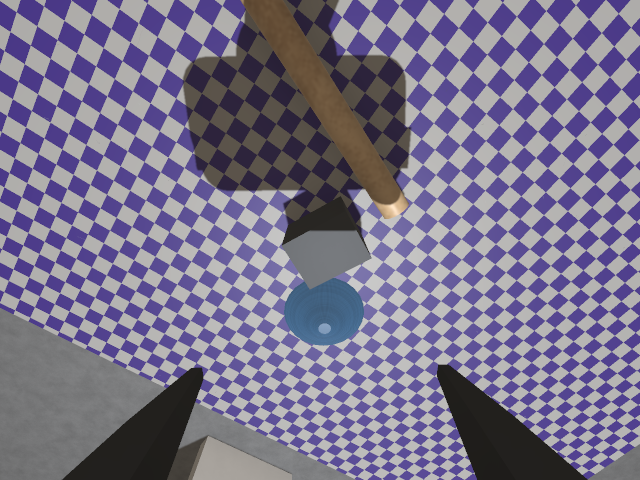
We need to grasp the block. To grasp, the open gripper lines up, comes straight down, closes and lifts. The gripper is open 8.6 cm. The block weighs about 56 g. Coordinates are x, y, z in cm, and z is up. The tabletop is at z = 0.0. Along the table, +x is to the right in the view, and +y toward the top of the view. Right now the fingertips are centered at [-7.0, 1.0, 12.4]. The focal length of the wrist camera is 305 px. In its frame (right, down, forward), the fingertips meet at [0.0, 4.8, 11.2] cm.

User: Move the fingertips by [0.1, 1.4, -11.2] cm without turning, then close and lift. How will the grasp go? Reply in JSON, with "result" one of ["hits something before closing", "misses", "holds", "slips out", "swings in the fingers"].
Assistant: {"result": "holds"}

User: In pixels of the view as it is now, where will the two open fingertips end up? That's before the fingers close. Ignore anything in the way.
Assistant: [258, 236] and [382, 234]
